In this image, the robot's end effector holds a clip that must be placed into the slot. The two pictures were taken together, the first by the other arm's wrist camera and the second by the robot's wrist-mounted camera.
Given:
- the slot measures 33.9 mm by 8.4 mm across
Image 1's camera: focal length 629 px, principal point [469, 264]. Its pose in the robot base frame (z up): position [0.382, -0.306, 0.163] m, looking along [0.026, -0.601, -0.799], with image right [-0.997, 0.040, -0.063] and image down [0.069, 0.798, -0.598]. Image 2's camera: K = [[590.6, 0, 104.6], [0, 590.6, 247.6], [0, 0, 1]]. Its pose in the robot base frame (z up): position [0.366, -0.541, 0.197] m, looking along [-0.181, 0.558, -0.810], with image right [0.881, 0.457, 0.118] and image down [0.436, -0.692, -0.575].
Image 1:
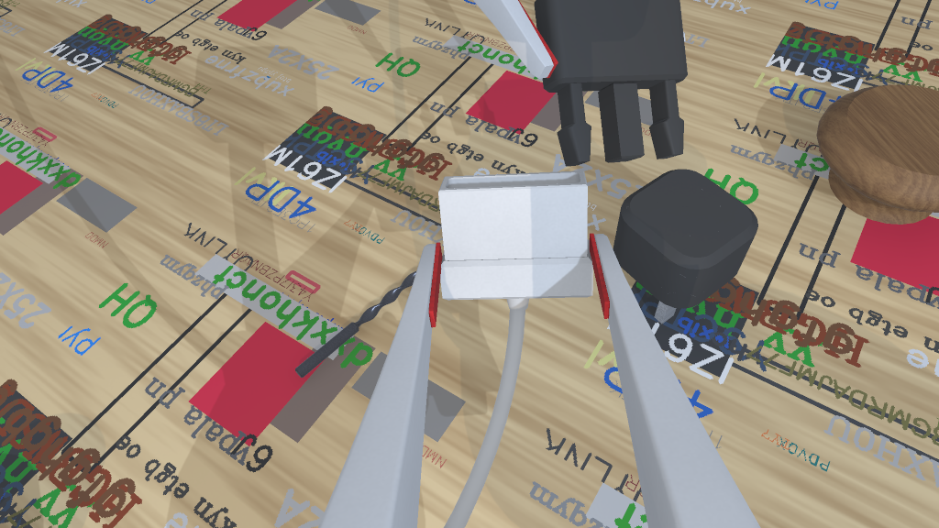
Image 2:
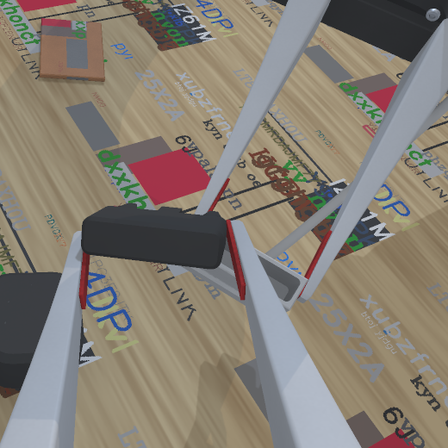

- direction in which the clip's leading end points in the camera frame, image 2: [0.24, -0.20, 0.95]
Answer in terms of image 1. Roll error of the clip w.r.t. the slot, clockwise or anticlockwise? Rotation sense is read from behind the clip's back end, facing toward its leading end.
anticlockwise
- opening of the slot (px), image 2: [247, 263]
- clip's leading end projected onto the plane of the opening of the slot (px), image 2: [171, 221]
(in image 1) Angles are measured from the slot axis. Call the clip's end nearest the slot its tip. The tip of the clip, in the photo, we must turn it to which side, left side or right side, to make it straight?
left
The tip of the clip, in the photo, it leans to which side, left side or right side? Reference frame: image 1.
right
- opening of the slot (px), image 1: [512, 180]
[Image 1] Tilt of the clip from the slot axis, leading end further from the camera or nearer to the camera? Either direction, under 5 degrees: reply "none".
nearer
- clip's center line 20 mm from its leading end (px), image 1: [616, 79]
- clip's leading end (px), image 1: [624, 160]
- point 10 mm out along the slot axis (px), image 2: [252, 258]
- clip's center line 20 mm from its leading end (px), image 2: [161, 229]
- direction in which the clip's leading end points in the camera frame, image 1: [0.11, 0.99, 0.03]
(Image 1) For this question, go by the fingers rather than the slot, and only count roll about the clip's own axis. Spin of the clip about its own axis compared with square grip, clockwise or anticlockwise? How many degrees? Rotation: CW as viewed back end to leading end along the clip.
9 degrees clockwise
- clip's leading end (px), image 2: [171, 218]
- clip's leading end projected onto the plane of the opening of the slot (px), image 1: [624, 174]
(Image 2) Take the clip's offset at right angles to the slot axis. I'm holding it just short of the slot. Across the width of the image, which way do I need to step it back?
To the right.
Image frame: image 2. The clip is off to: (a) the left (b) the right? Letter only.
a
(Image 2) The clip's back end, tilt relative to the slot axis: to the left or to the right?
left
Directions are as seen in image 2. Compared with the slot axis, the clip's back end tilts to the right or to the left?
left
